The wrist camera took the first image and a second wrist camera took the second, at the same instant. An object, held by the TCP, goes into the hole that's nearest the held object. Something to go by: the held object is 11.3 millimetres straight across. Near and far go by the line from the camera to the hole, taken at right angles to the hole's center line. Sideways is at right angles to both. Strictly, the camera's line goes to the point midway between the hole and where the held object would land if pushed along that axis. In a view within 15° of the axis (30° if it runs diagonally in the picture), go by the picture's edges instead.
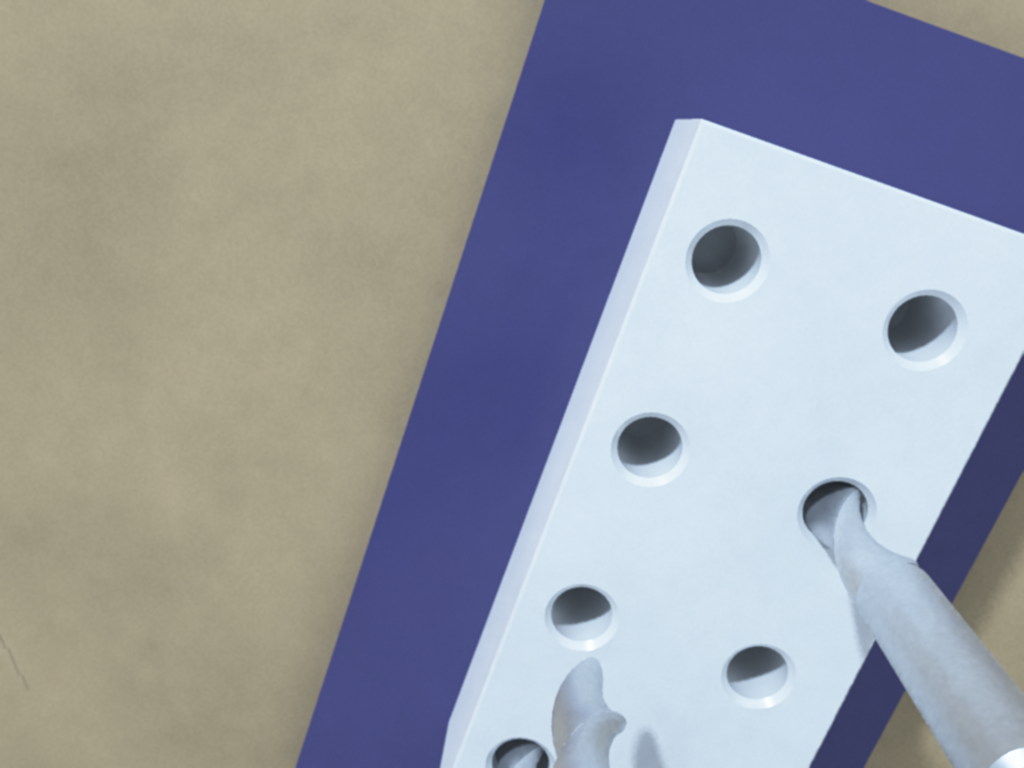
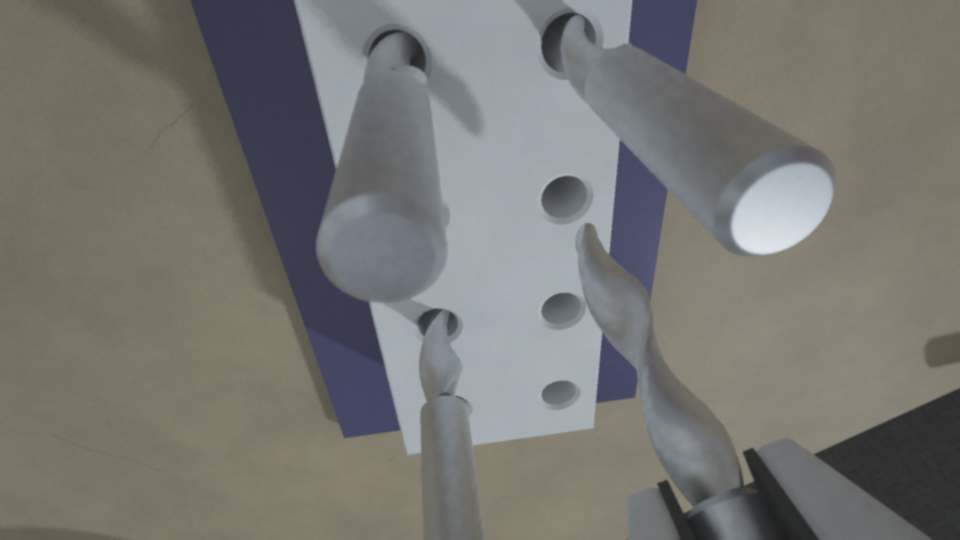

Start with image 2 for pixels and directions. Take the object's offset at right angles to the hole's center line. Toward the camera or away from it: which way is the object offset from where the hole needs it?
Toward

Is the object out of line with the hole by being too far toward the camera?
Yes

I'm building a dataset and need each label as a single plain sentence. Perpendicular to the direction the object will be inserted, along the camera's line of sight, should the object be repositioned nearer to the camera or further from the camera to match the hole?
It should be repositioned further from the camera.

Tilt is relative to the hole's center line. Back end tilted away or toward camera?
away

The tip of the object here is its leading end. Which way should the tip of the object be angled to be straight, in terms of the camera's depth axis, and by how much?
Away from the camera, 16°
